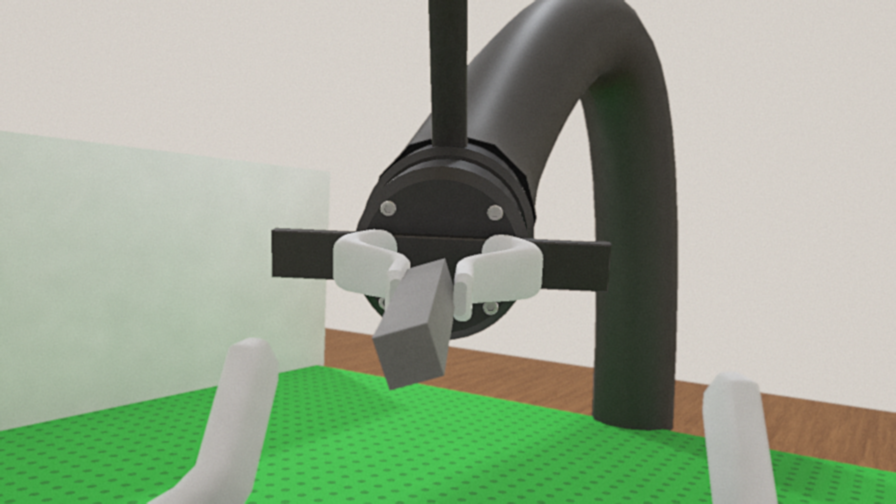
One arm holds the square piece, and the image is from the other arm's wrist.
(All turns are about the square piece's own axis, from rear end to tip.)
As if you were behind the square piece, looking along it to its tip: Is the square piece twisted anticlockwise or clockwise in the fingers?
clockwise
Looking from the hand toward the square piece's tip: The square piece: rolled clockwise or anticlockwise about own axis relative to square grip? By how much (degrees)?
19° clockwise
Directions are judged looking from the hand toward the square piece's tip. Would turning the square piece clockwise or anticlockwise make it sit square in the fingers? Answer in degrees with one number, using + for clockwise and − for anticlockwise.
-19
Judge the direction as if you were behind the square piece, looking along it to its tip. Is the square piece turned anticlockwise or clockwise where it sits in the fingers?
clockwise
